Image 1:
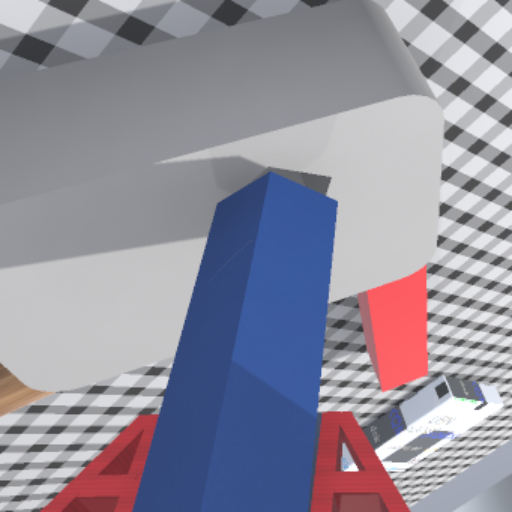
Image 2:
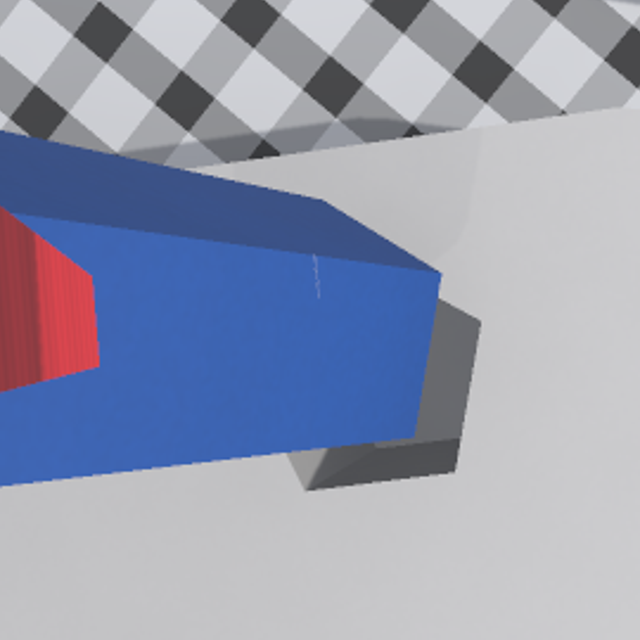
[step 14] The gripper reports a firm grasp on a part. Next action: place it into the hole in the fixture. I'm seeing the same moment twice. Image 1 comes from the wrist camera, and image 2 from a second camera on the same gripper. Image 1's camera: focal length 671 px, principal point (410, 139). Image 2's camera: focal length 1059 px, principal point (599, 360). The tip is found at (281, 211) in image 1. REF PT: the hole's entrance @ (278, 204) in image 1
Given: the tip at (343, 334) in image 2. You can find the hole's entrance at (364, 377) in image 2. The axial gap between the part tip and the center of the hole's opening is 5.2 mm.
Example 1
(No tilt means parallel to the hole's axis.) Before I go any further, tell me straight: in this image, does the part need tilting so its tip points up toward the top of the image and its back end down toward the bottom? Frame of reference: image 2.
Yes

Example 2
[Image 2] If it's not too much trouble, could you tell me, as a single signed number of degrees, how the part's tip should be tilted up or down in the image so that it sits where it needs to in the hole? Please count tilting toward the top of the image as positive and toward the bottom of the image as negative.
+8°

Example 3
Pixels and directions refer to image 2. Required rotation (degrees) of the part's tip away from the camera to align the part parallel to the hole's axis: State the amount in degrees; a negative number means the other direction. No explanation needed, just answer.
20

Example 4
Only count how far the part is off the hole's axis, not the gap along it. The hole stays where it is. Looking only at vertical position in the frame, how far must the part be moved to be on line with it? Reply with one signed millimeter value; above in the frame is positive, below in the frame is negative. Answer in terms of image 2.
-4.5 mm
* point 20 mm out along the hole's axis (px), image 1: (302, 282)
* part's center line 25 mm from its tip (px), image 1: (262, 318)
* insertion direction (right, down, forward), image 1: [-0.36, -0.70, 0.62]
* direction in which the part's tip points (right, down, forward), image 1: [-0.01, -0.67, 0.74]
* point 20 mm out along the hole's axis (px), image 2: (298, 398)
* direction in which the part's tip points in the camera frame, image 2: [0.40, 0.00, 0.92]
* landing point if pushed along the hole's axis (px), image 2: (358, 332)
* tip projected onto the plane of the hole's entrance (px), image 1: (275, 192)

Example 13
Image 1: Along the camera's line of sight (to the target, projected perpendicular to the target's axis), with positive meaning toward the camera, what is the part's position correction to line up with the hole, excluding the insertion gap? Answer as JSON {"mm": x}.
{"mm": -4.5}

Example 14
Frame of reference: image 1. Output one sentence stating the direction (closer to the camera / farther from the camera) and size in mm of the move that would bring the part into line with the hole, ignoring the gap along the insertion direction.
Move it 4.5 mm farther from the camera.
